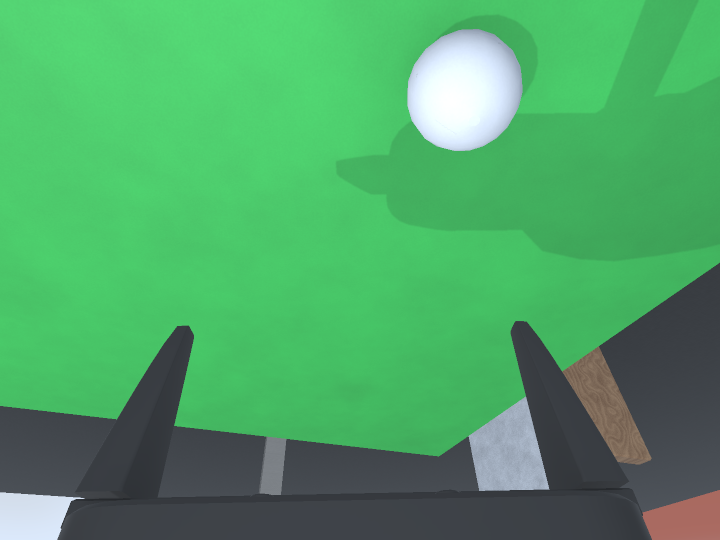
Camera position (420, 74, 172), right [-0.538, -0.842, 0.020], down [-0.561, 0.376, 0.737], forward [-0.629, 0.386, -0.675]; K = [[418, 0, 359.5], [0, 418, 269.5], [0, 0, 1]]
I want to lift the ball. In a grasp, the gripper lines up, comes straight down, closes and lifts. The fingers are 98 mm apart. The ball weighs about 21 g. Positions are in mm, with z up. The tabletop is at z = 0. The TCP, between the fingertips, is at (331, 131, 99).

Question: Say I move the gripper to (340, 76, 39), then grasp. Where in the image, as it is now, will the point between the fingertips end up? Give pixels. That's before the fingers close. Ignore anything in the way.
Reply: (475, 116)

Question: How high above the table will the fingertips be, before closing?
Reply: 39 mm

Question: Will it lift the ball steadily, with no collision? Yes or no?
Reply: No
